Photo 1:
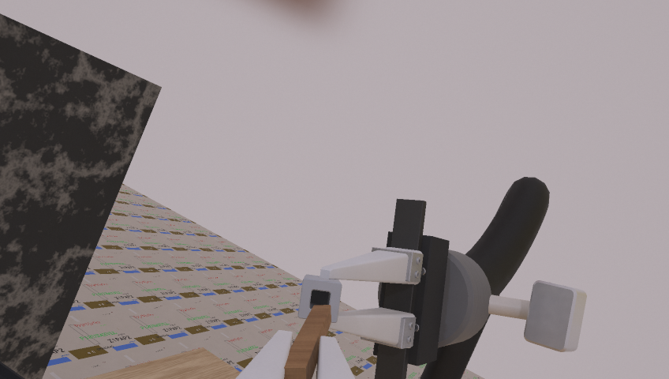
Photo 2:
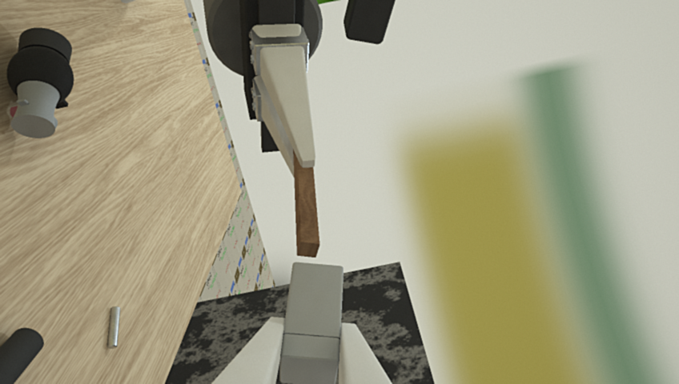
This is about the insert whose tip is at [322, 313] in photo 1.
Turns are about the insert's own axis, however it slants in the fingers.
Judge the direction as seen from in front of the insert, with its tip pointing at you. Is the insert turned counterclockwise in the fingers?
No

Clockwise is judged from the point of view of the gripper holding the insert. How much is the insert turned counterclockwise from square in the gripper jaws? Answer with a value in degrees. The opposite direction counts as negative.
10
